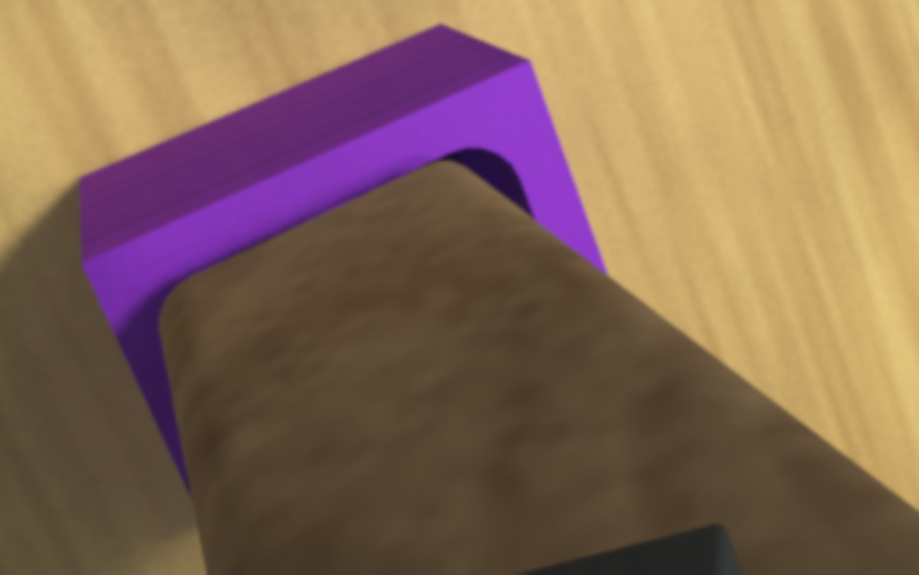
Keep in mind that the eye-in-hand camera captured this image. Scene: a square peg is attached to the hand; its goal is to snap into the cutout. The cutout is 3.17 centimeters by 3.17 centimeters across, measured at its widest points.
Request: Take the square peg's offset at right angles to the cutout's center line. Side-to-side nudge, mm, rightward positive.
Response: 3.9 mm
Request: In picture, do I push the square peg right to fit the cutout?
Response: Yes
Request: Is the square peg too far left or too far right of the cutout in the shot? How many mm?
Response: Left, 3.9 mm
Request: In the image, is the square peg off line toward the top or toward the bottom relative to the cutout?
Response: Toward the top
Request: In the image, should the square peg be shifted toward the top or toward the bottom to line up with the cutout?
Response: Toward the bottom
